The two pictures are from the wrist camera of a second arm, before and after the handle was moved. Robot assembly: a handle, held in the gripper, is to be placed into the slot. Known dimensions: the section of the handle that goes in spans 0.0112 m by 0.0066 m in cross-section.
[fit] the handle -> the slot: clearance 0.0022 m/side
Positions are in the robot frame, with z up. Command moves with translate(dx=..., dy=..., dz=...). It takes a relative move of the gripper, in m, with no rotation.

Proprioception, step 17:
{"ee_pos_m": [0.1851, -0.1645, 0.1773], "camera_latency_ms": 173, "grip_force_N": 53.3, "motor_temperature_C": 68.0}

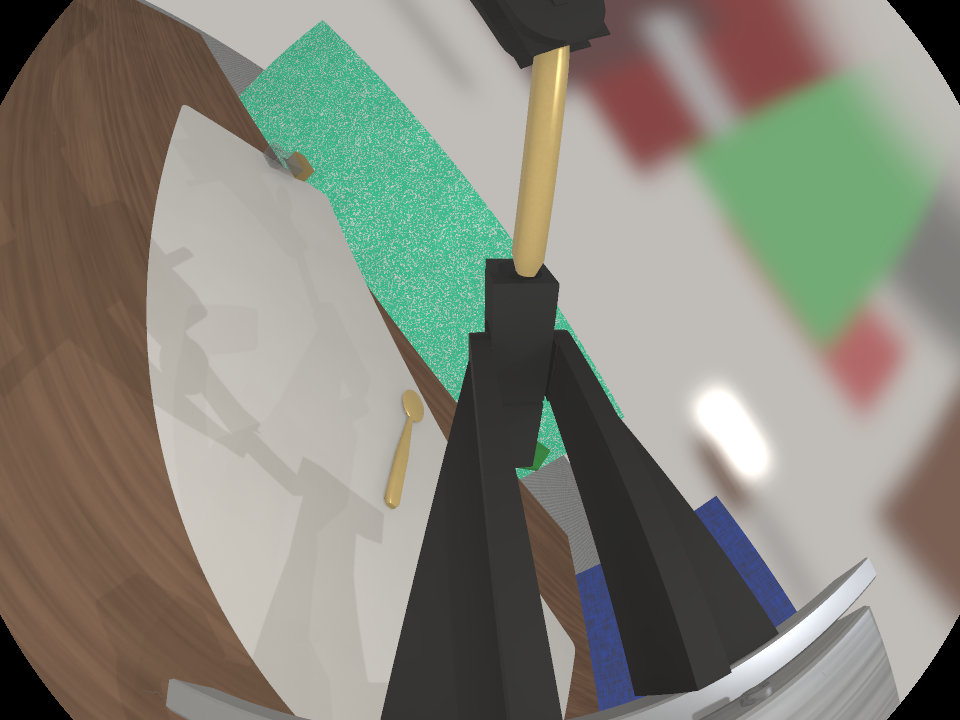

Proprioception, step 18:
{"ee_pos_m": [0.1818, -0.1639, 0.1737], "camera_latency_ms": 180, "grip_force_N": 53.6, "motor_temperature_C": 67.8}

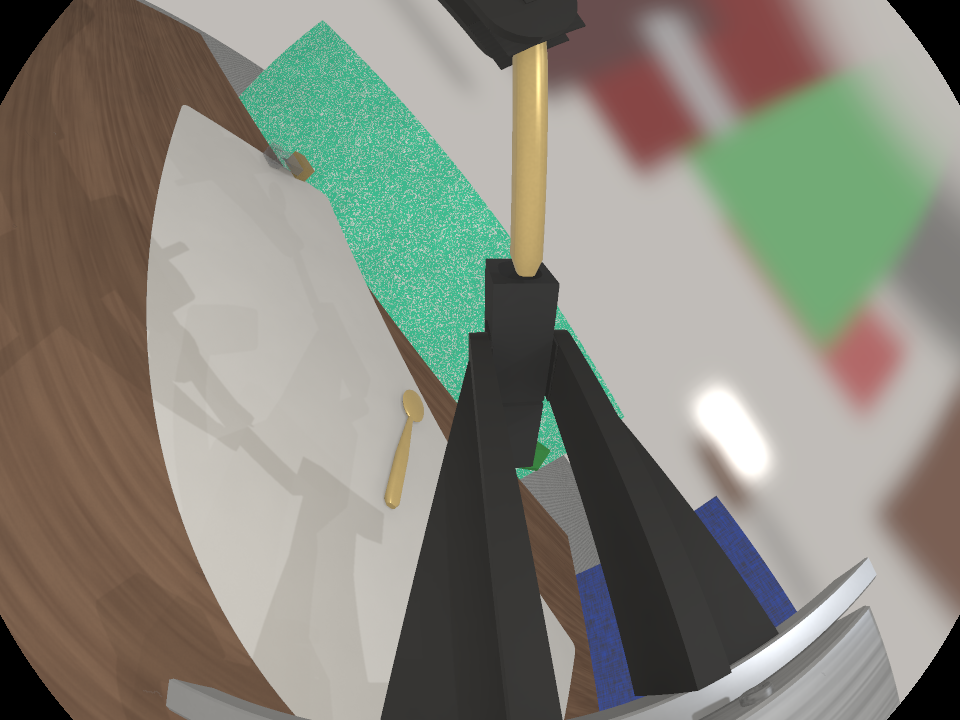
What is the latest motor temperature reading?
67.8 C
